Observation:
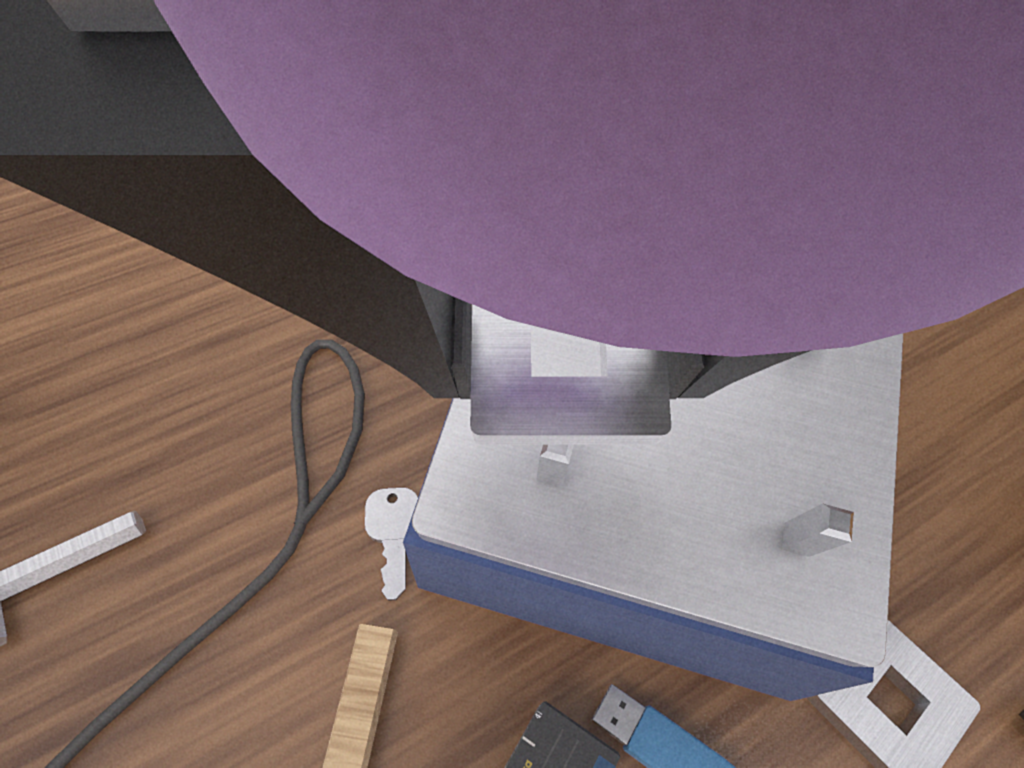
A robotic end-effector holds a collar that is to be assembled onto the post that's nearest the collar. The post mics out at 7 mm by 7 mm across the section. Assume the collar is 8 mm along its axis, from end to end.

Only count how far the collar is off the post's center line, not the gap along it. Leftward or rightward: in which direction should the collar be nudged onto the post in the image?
Rightward
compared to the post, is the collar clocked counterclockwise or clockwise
counterclockwise
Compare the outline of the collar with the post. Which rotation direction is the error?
Counterclockwise
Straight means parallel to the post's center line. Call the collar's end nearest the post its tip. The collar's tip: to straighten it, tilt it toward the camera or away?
Toward, by 6°.
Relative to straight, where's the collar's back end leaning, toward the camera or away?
It's leaning toward the camera.
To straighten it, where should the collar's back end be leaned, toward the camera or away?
It should be leaned away from the camera.
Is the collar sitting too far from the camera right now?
Yes
